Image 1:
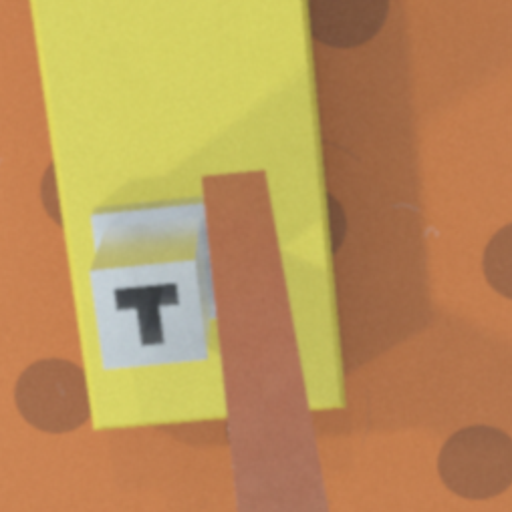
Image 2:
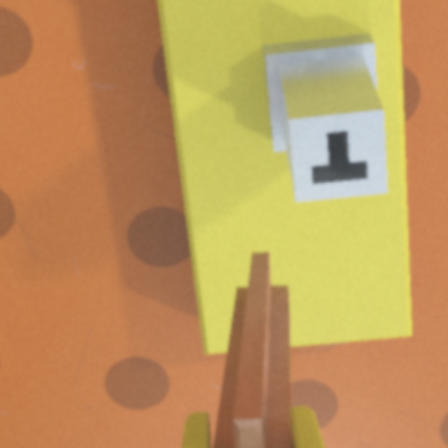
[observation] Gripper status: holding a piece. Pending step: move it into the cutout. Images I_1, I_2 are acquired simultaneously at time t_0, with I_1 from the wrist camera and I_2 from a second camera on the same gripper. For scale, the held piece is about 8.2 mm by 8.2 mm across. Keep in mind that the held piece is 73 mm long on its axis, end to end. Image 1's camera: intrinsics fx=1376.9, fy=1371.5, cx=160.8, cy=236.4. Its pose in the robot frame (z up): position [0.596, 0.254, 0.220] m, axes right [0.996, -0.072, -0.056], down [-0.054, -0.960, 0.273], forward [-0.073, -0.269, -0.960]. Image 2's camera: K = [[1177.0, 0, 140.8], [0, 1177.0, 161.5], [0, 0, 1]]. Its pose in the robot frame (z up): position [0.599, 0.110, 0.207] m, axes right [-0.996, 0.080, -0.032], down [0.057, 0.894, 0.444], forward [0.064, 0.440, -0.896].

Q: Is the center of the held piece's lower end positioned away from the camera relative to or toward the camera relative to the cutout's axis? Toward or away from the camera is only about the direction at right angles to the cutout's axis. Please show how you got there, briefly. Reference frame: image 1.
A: Image 1: leading end at [234, 197], cutout at [148, 315]
Image 2: leading end at [262, 276], cutout at [338, 156]
Let g be the gap along the axis, d the offset away from image 1's camera, and s the offset to the right in image 1
s ≈ 9.5 mm
In image 1 it looks -17.2 mm out along the axis: 0.33 g + 0.94 d - 0.07 s = -17.2
In image 2 it looks 15.3 mm out along the axis: 0.46 g - 0.82 d - 0.35 s = 15.3
Solving: g = 5.6 mm, d = -19.6 mm
Answer: toward
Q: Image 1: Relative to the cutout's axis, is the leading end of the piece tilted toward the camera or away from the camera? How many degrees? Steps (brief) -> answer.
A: If it were straight, the piece would be seen about 14° from end-on
It's seen about 32° from end-on
Its rear end leans 32 - 14 = 18° away from the camera, so its leading end points toward the camera
Answer: 18° toward
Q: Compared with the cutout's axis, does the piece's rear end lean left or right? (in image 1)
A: right
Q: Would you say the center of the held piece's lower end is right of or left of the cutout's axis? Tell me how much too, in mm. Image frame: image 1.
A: 9.5 mm right
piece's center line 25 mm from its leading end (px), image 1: [251, 311]
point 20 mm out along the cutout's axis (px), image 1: [138, 368]
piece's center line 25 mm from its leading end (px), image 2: [259, 321]
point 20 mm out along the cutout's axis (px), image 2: [355, 219]
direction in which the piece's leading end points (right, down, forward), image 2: [0.12, -0.15, 0.98]
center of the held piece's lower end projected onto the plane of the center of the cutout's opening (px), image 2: [259, 257]
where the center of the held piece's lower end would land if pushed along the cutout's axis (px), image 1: [235, 186]
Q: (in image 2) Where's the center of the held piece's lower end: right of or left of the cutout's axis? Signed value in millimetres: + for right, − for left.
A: -15.1
